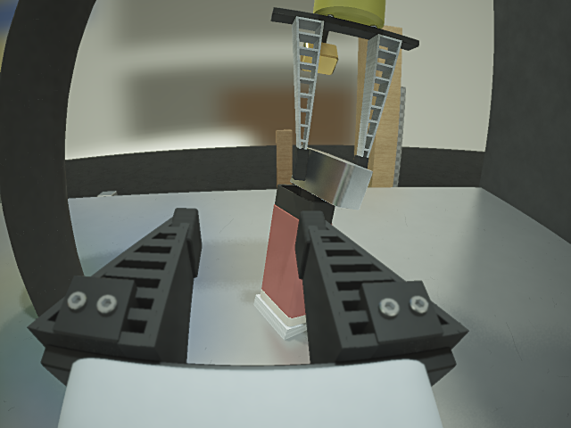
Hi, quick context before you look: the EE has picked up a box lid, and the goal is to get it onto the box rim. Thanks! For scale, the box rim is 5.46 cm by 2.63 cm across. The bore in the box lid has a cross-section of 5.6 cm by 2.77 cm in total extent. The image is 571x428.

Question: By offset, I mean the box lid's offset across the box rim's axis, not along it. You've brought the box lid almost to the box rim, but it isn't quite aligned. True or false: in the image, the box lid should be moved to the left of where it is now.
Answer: True

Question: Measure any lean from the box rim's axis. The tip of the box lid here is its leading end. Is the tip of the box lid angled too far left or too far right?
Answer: Too far left

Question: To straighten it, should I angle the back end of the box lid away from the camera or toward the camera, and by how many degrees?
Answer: Toward the camera, 3 degrees

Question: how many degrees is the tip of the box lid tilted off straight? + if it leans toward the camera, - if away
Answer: +3°

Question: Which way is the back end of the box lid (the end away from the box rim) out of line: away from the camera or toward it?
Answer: Away from the camera

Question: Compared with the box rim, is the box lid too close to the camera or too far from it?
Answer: Too close

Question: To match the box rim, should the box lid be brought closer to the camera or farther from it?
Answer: Farther

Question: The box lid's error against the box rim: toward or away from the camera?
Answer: Toward
